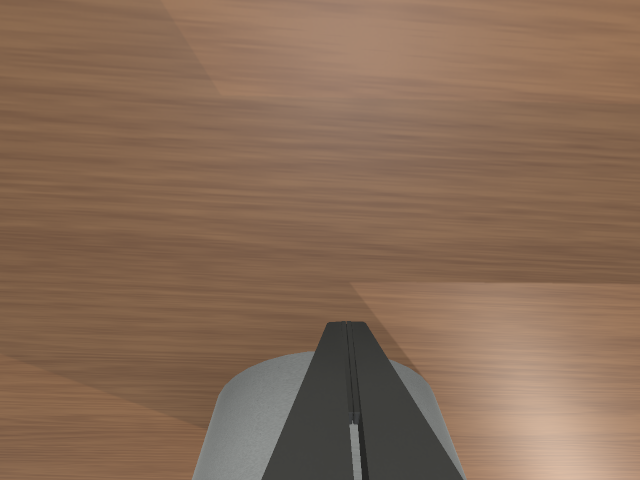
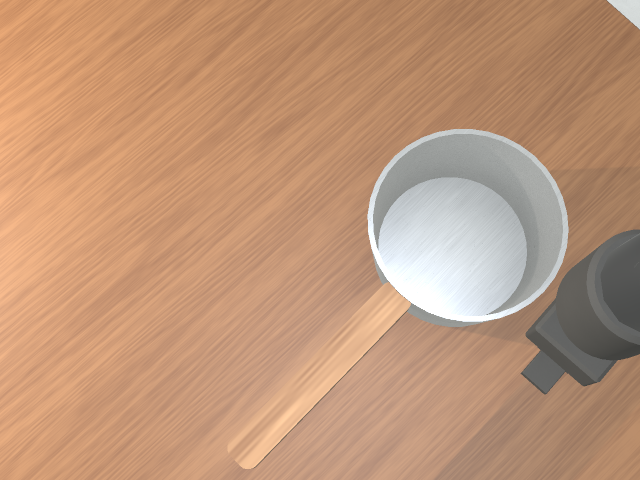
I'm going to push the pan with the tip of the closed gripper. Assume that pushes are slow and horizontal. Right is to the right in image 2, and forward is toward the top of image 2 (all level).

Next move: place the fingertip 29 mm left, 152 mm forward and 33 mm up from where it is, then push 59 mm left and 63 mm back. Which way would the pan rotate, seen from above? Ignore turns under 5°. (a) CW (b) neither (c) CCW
c
